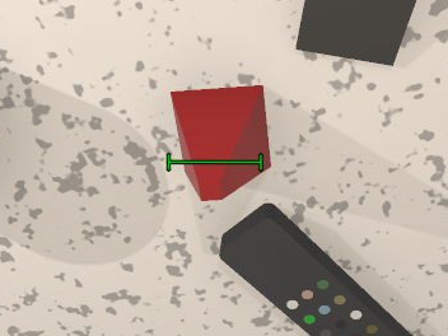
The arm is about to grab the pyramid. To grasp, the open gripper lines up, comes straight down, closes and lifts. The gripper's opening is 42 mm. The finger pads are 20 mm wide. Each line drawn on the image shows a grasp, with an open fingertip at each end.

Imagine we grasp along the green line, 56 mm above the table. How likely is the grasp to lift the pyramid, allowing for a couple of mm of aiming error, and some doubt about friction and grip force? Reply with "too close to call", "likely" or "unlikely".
likely
